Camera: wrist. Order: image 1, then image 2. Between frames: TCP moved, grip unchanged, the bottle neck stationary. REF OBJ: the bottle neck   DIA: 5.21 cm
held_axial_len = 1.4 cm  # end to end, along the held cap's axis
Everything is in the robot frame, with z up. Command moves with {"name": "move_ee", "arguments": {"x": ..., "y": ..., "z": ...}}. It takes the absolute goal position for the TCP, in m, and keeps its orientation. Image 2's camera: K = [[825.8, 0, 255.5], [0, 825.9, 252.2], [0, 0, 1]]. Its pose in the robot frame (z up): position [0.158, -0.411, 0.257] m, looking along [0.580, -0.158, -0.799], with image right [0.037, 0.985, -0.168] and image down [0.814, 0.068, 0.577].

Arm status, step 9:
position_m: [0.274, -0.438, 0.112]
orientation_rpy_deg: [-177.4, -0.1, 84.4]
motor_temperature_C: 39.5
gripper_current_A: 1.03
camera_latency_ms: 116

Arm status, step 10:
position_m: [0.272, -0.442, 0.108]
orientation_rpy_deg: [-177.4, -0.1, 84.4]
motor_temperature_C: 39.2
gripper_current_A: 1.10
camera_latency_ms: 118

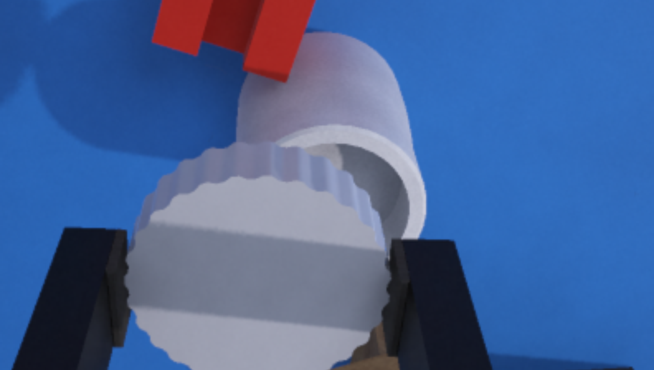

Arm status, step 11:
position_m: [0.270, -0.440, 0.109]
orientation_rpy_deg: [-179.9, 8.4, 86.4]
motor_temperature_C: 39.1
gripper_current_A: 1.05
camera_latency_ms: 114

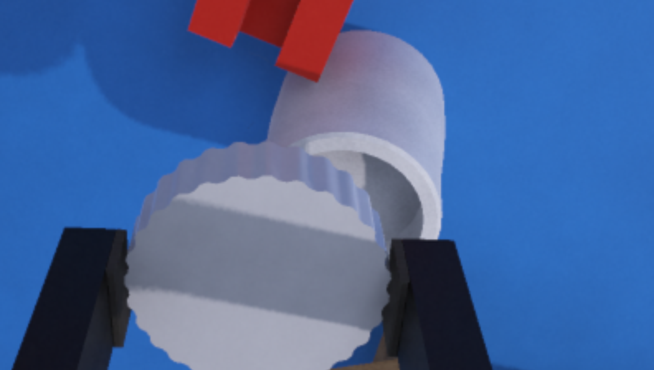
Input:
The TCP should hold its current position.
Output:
{"name": "move_ee", "arguments": {"x": 0.270, "y": -0.440, "z": 0.109}}
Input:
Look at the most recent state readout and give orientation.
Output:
[-179.9, 8.4, 86.4]
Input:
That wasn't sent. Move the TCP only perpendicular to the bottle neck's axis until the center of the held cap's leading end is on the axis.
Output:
{"name": "move_ee", "arguments": {"x": 0.282, "y": -0.423, "z": 0.109}}
